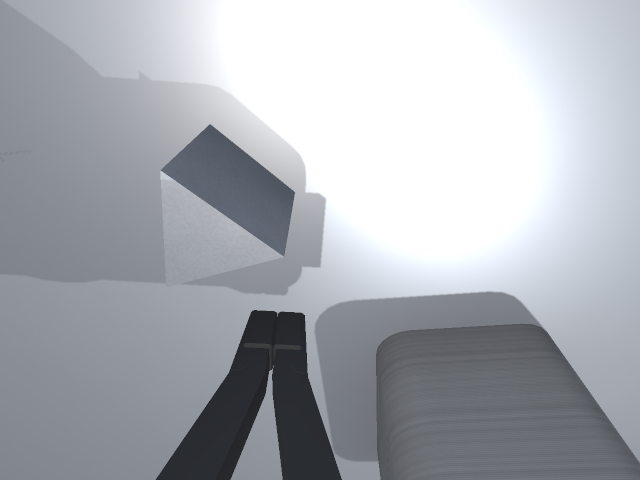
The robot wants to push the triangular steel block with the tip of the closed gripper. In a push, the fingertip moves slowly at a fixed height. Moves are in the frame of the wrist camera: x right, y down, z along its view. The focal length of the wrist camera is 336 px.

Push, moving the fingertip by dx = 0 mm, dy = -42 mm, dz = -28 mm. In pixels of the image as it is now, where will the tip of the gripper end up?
[266, 195]

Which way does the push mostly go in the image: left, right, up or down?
up

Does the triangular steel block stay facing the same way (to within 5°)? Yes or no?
No

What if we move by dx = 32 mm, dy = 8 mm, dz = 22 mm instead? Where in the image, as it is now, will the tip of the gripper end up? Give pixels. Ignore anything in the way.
[360, 329]

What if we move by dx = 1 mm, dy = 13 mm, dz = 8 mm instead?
[283, 351]
